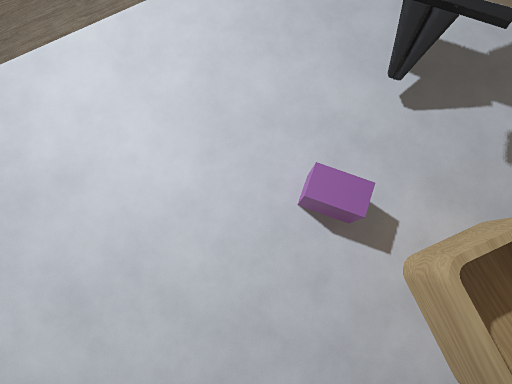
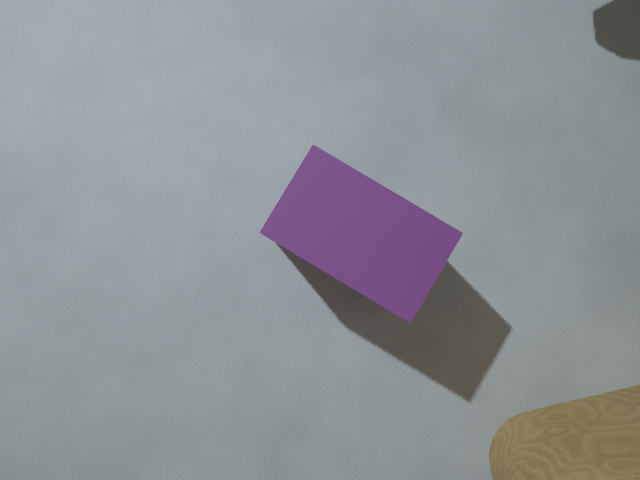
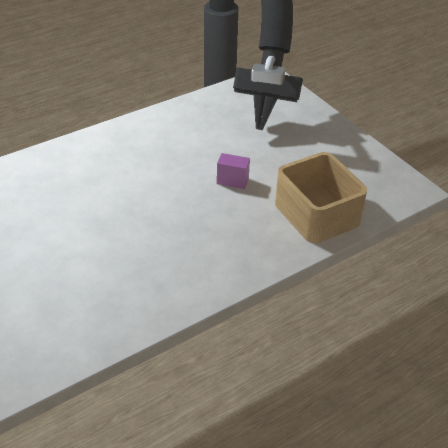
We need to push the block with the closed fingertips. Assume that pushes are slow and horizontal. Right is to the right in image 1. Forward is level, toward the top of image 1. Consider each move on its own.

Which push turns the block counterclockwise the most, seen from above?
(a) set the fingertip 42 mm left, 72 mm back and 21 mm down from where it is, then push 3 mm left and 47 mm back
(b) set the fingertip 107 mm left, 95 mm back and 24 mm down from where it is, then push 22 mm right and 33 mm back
(b)

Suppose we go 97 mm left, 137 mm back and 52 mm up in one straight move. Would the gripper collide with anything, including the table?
No.

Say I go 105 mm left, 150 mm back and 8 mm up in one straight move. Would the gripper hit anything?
Yes

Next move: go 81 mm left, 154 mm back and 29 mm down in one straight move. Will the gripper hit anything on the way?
Yes

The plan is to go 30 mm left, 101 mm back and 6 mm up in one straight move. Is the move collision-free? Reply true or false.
true
